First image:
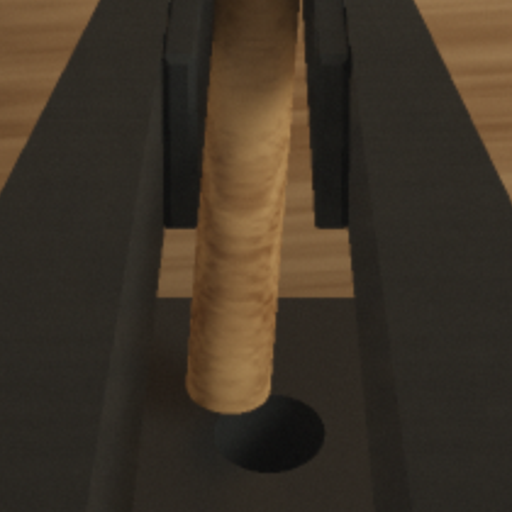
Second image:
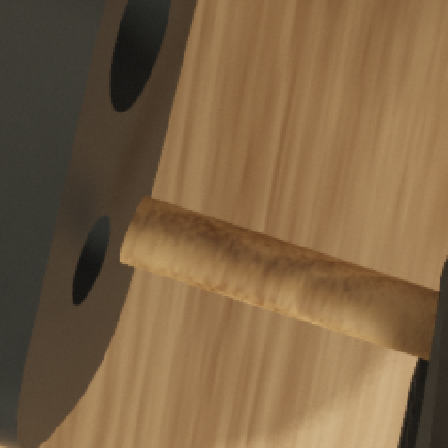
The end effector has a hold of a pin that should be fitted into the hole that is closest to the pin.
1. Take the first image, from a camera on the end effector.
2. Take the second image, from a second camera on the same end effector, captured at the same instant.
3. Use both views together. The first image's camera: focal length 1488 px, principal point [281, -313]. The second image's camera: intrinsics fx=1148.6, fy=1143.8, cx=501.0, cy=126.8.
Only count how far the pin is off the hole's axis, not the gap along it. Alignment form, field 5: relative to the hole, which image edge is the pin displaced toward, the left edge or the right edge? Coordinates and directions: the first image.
Left edge
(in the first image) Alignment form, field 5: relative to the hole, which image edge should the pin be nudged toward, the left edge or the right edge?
Right edge
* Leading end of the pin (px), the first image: [228, 385]
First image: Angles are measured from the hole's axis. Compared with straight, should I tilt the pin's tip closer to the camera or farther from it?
Farther from the camera.
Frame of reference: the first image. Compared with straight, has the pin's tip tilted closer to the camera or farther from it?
Closer to the camera.
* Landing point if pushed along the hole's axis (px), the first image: [228, 415]
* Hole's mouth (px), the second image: [91, 259]
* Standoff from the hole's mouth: 2.9 mm
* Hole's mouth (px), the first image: [269, 432]
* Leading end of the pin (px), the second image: [134, 229]
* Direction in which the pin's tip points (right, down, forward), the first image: [-0.07, 0.98, 0.17]
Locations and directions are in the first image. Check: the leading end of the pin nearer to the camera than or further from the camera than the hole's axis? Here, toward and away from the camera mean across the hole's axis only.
Further
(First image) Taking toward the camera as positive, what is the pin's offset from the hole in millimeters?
-2.1 mm
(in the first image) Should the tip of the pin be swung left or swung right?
It should be swung right.
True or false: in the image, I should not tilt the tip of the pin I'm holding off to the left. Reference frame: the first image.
True
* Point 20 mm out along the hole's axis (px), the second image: [286, 312]
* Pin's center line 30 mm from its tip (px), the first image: [252, 53]
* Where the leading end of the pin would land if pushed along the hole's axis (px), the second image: [106, 221]
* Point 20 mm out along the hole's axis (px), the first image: [269, 218]
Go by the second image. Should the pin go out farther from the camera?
No
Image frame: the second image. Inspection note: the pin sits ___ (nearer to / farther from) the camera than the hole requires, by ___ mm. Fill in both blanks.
Farther from, 0.6 mm
